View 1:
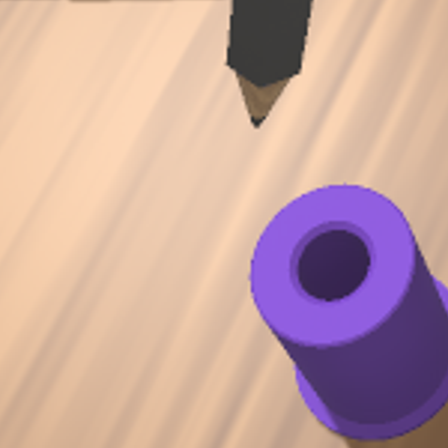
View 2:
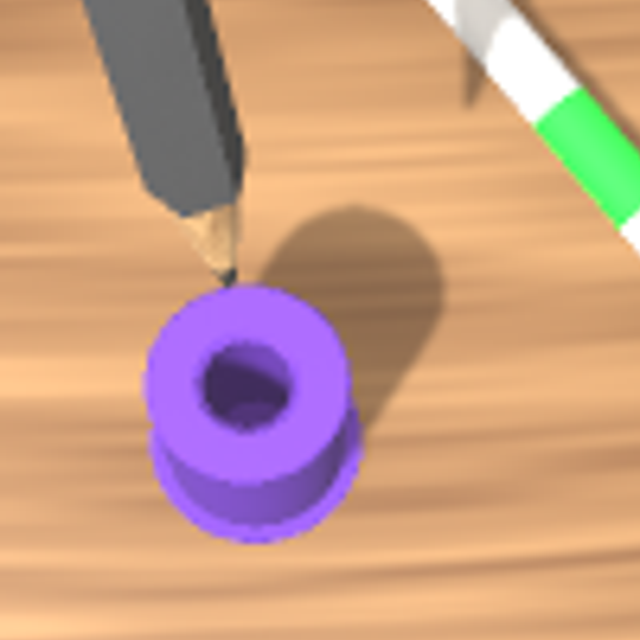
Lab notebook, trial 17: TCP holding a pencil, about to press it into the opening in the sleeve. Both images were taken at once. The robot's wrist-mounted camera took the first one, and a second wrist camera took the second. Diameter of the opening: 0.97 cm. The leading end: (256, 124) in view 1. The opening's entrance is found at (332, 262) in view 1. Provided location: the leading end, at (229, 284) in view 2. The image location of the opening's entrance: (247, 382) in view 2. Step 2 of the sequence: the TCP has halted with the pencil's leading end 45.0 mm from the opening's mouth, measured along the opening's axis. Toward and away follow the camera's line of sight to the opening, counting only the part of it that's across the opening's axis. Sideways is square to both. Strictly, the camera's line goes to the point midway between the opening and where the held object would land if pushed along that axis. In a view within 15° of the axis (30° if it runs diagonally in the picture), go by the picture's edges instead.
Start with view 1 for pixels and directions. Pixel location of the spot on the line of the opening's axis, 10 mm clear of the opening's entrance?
(317, 236)

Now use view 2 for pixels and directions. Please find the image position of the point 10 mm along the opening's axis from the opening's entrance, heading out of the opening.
(244, 363)

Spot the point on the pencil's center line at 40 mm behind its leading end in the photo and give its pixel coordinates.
(153, 25)

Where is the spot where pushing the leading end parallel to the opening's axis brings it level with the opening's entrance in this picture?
(245, 382)

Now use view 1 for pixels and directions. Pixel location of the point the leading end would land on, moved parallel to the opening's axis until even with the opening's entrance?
(332, 260)

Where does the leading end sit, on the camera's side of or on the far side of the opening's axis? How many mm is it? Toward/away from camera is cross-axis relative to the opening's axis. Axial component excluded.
far side, 0.2 mm

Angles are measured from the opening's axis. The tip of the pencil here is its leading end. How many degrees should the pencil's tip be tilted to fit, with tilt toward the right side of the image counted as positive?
13°
